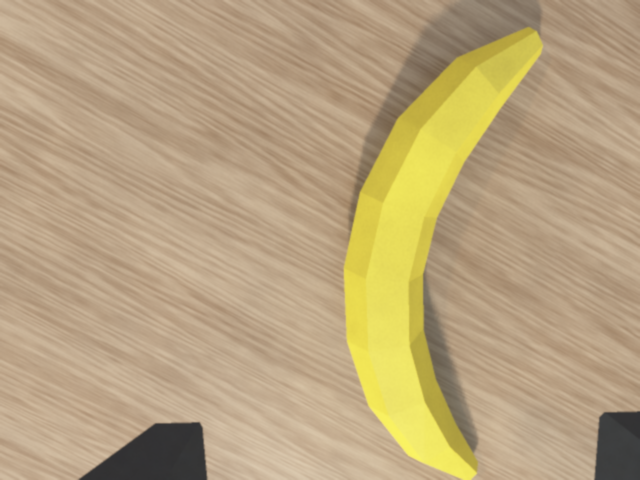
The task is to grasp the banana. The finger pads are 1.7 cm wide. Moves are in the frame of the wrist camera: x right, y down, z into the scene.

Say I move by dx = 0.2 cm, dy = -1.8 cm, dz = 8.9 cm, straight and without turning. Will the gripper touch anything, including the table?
No

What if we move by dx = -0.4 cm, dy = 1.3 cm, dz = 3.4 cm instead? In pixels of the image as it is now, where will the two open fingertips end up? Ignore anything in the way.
(220, 454) and (500, 447)

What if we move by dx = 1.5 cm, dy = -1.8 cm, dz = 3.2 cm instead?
(300, 325) and (586, 316)

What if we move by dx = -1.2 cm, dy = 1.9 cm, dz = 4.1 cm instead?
(195, 467) and (459, 461)

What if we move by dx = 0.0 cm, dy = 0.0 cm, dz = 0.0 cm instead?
(205, 463) and (596, 454)
